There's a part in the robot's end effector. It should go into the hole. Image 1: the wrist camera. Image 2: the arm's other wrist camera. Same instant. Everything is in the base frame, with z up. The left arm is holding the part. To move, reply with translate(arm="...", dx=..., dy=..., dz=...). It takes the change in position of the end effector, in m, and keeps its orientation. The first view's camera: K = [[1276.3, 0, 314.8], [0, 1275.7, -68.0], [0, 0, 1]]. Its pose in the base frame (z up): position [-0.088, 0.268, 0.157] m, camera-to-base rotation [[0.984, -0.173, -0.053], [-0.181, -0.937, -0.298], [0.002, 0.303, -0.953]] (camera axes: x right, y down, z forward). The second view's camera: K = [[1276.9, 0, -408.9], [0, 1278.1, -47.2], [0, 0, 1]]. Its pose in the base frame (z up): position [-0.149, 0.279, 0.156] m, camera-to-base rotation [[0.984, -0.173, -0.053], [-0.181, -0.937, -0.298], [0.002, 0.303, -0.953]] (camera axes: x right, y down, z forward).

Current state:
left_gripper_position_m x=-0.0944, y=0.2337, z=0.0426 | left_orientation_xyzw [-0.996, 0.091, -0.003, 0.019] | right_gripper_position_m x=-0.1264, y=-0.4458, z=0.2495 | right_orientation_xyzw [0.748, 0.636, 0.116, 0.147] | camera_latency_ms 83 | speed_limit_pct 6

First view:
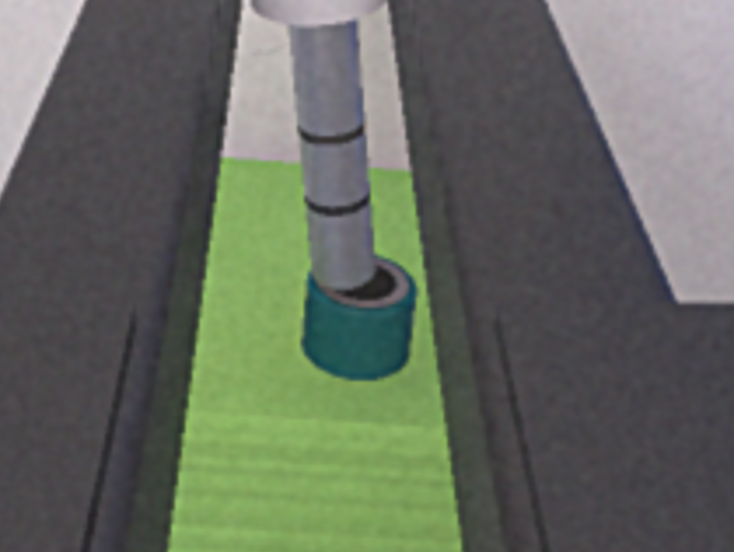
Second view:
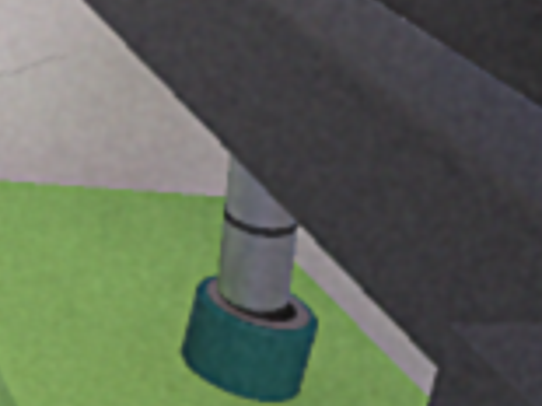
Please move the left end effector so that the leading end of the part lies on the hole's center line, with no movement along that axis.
translate(arm="left", dx=0.0019, dy=-0.0005, dz=-0.0021)
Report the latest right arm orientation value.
[0.748, 0.636, 0.116, 0.147]
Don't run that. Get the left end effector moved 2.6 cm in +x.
translate(arm="left", dx=0.0260, dy=0.0000, dz=0.0000)
